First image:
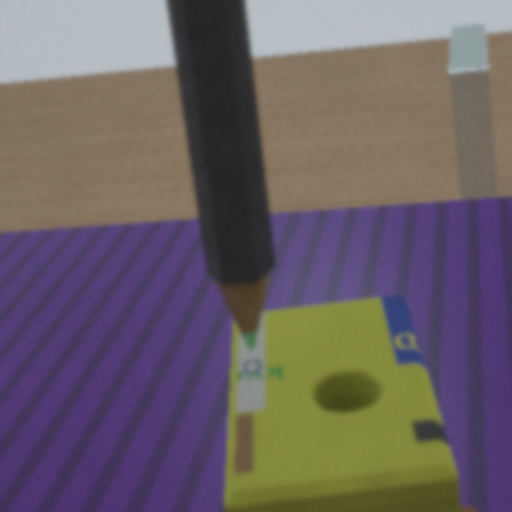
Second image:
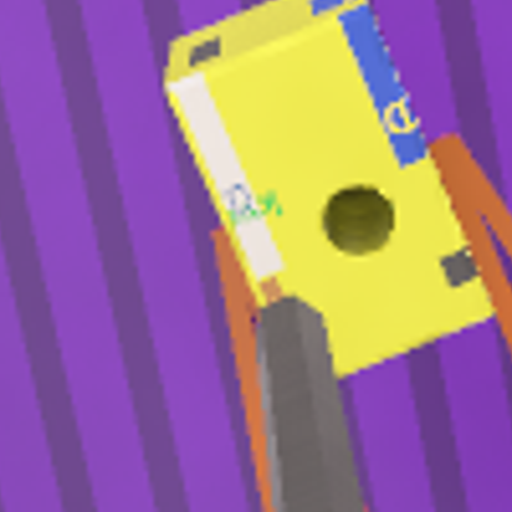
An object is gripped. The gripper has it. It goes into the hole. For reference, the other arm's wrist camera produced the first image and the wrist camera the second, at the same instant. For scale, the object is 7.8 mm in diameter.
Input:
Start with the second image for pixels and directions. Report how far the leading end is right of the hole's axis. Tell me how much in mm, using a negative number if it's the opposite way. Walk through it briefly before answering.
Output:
Leading end at [284, 296], hole at [358, 221]
Gap along the axis ≈ 8.8 mm
Pushed straight in, it lands at [282, 273]
Its miss has a component of 82.3 px left
Scale that way ≈ 8.74 px/mm
Offset = 82.3 / 8.74 = 9.4 mm
So: -9.4
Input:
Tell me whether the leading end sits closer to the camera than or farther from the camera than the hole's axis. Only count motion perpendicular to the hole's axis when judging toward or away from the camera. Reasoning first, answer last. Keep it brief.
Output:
The second image: leading end at [284, 296], hole at [358, 221]
The first image: leading end at [251, 348], hole at [346, 390]
Let g be the gap along the axis, d the offset away from the second image's camera, and s the offset to the right in the second image
s ≈ -9.4 mm
In the second image it looks 6.4 mm out along the axis: 0.27 g + 0.96 d + 0.07 s = 6.4
In the first image it looks 5.9 mm out along the axis: 0.83 g - 0.54 d - 0.13 s = 5.9
Solving: g = 8.8 mm, d = 4.9 mm
So: Farther
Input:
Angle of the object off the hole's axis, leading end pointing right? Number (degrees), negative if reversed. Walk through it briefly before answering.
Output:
Leading end at [284, 296]
50 mm back along its center line: [314, 487]
If it were straight, that would be at [295, 474]
The difference has a component of 16.9 px right
At about 11.65 px/mm, that's 16.9 / 11.65 = 1.5 mm
Its rear end leans asin(1.5 / 50) = 2° that way, so its leading end points left
So: -2
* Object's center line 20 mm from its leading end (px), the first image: [230, 190]
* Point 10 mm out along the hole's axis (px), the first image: [338, 317]
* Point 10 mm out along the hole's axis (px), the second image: [364, 246]
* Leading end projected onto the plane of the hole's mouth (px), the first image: [261, 411]
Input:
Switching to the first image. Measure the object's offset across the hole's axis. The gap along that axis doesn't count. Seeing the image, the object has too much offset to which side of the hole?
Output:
The left
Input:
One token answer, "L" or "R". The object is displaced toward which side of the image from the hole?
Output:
L
